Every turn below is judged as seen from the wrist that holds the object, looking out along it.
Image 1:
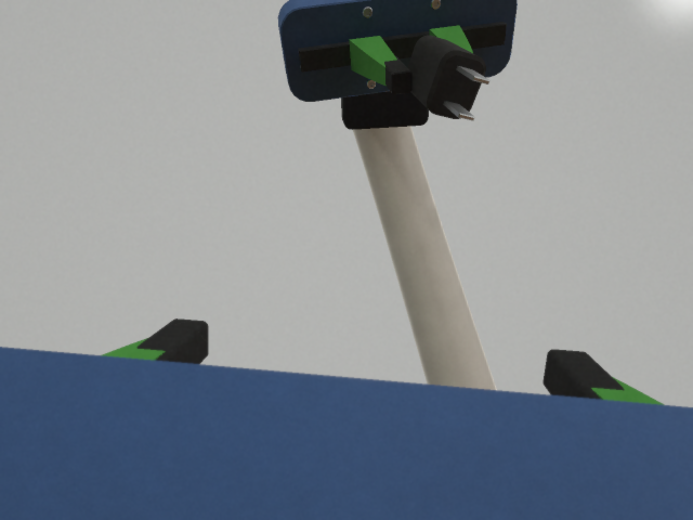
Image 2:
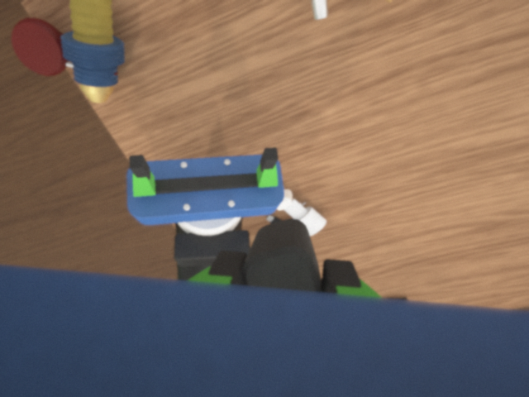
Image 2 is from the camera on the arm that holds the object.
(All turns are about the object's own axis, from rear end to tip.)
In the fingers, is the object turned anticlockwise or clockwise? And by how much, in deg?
21° anticlockwise
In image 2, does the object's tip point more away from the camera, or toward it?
away
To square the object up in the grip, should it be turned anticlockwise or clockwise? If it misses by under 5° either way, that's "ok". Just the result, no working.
clockwise
